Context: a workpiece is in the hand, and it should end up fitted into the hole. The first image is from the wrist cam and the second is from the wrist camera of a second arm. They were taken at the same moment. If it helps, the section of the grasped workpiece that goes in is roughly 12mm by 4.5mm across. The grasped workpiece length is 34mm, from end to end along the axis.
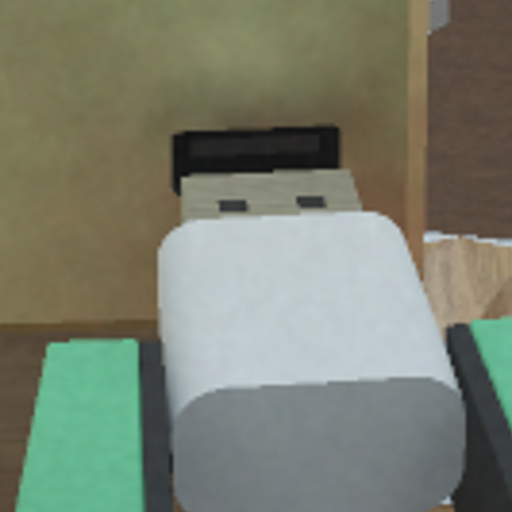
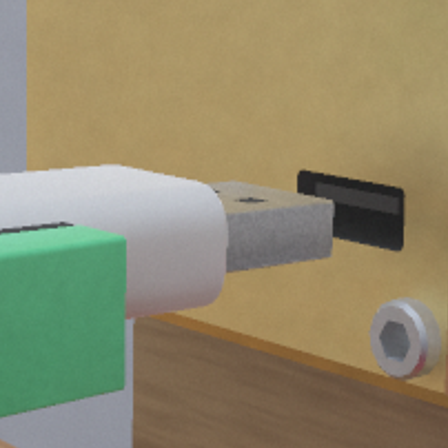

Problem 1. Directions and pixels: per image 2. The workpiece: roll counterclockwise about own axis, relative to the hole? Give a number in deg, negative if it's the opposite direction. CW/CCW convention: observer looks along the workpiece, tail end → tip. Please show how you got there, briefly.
Across its tip, its midline runs from (281, 246) to (283, 189)
Matched to the hole, that would run from (281, 246) to (283, 189)
So it's rolled about 0°
So: 0
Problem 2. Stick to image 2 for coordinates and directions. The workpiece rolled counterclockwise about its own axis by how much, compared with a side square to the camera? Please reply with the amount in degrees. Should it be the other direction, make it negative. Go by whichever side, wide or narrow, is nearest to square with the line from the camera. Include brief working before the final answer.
Across its tip, its midline runs from (281, 246) to (283, 189)
Square to the camera, that would run from (286, 246) to (279, 189)
So it's rolled about 13° clockwise
So: -13
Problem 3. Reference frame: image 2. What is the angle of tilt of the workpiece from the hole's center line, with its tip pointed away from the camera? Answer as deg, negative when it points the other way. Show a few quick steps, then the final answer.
If it were straight, the workpiece would be seen about 49° from end-on
It's seen about 49° from end-on
Its tail end leans 49 - 49 = 0°
So: 0
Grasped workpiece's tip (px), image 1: (265, 200)
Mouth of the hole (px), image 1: (256, 160)
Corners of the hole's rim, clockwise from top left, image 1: (170, 132), (340, 124), (340, 188), (172, 196)
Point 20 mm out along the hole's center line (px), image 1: (280, 280)
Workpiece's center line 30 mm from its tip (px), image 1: (312, 418)
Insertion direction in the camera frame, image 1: [-0.05, -0.25, 0.97]
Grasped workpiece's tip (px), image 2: (282, 218)
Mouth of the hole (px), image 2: (348, 209)
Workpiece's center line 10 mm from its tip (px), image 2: (183, 230)
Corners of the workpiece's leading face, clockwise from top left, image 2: (233, 180), (336, 200), (334, 258), (232, 234)
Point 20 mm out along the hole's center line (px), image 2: (153, 234)
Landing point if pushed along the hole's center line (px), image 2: (349, 209)
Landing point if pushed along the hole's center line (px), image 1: (257, 160)
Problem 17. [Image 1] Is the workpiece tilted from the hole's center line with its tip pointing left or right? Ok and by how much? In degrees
0°
